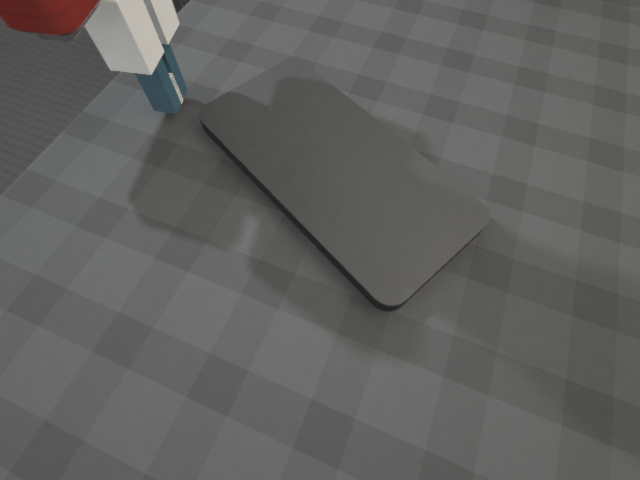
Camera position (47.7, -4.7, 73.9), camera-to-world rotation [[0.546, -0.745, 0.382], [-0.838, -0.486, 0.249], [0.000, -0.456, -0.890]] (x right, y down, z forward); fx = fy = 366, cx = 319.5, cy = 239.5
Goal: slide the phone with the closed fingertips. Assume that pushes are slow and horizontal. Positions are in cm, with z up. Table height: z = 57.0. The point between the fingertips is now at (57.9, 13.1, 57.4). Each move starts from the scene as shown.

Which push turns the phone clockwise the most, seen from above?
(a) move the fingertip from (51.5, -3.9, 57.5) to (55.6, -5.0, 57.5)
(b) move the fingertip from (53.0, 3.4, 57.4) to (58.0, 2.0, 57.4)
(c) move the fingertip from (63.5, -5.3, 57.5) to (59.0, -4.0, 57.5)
(c)
